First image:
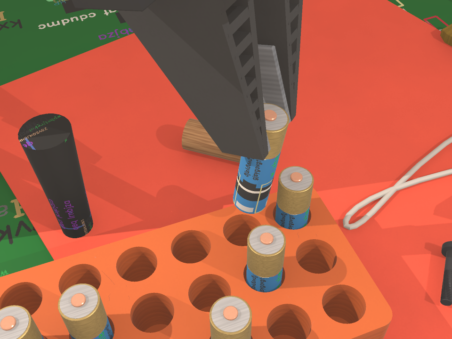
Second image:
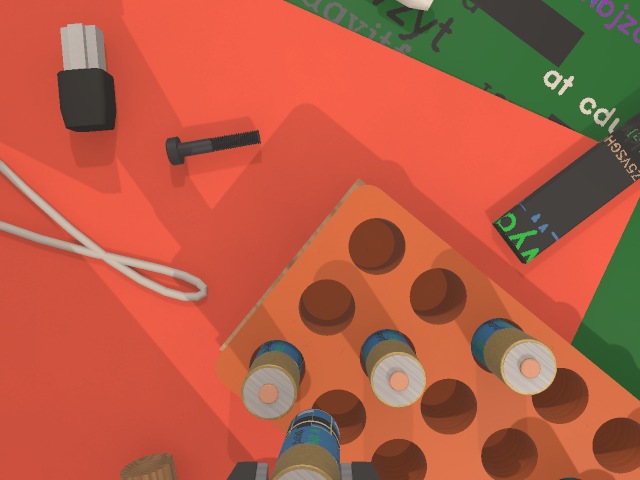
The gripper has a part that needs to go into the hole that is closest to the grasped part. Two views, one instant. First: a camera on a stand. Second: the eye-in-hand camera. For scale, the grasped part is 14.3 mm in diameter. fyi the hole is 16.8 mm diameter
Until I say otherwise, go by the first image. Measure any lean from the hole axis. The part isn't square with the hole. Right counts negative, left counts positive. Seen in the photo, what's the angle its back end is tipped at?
-7°
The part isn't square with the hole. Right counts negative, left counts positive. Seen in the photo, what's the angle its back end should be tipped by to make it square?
7°
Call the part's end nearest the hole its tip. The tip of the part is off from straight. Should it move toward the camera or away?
toward
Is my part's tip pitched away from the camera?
Yes.
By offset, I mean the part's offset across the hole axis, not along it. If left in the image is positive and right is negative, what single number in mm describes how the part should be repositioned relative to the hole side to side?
+3 mm
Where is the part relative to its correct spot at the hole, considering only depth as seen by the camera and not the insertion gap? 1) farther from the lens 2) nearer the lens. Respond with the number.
1
